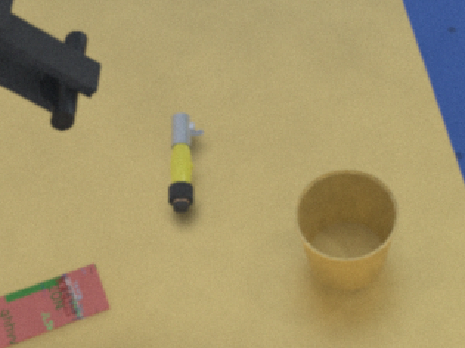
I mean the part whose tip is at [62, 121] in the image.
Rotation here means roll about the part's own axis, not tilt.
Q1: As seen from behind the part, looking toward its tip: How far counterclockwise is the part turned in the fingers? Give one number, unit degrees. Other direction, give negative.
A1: -24
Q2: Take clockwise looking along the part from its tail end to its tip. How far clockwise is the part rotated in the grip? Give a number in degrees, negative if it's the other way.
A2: 24
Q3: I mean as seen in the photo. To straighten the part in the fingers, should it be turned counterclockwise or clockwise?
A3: Clockwise
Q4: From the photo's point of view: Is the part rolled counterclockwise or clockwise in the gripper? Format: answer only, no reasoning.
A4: Counterclockwise
